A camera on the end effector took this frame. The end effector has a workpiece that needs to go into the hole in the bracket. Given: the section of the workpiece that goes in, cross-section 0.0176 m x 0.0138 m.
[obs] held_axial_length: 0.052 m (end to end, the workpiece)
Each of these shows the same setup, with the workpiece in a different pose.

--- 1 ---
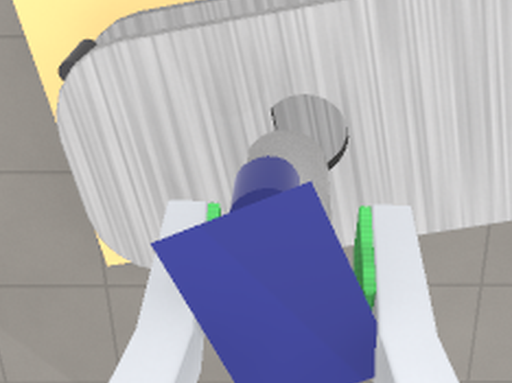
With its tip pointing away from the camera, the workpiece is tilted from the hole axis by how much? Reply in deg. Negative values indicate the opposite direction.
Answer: 0
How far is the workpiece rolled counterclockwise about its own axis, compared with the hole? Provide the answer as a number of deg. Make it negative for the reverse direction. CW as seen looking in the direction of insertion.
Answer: 13

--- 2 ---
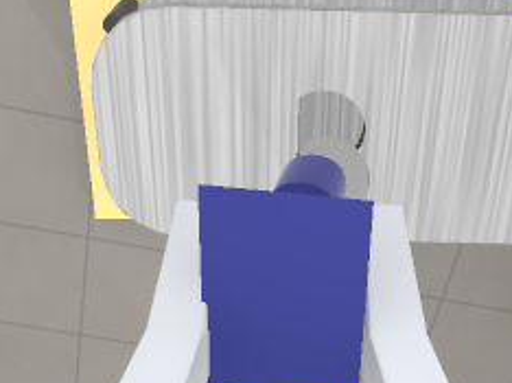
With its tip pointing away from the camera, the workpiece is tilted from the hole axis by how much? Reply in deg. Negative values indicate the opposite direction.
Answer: 4
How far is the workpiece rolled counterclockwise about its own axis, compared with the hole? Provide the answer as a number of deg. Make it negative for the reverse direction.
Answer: 0

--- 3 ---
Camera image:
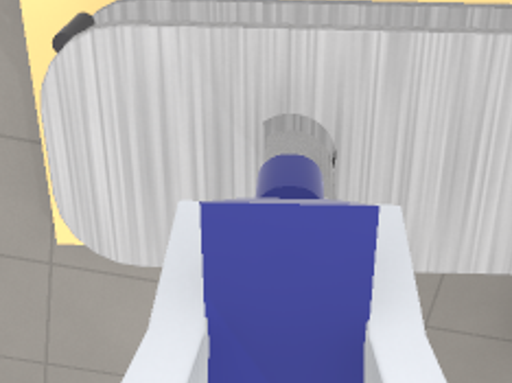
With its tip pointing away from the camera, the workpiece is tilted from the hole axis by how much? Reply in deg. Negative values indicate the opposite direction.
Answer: 0
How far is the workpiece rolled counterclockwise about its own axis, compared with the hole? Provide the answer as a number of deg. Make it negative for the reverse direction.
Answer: 0

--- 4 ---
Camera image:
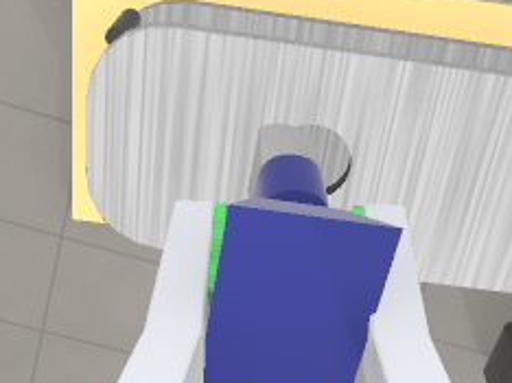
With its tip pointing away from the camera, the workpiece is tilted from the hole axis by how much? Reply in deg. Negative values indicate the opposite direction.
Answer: -3
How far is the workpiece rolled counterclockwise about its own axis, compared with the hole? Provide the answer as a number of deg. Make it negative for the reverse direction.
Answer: -3

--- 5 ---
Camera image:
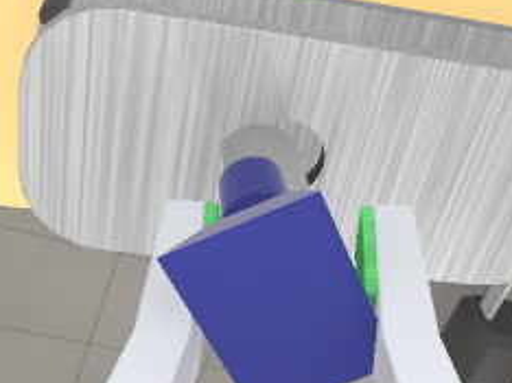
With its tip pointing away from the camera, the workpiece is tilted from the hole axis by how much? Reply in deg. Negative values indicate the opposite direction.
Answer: 5
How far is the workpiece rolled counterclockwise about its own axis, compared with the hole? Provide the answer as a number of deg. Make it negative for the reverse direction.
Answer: 33

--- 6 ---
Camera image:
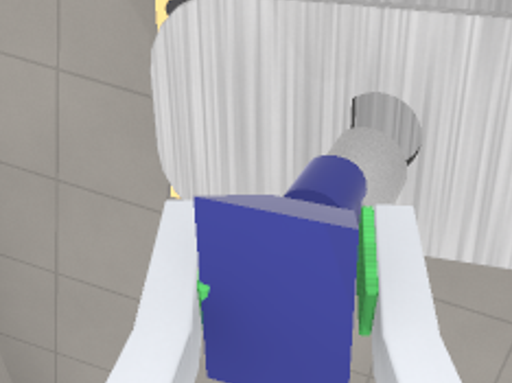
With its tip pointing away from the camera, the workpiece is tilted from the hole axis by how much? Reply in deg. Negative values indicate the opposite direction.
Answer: -3
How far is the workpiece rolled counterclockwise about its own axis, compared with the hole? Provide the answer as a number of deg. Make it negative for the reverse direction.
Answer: 0

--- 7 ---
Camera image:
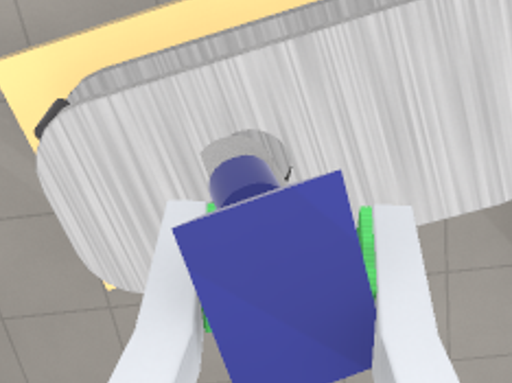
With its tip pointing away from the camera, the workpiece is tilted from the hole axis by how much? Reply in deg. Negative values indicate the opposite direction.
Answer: 6
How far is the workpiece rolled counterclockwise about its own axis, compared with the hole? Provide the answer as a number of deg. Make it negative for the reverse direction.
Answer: -3

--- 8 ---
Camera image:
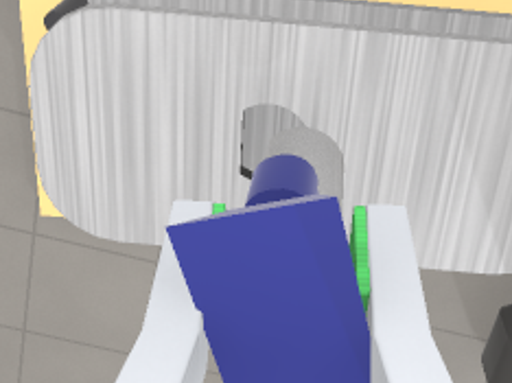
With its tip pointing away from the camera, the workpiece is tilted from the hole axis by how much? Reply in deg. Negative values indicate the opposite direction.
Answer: -1
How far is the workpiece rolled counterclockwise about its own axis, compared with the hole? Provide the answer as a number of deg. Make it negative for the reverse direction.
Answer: 18
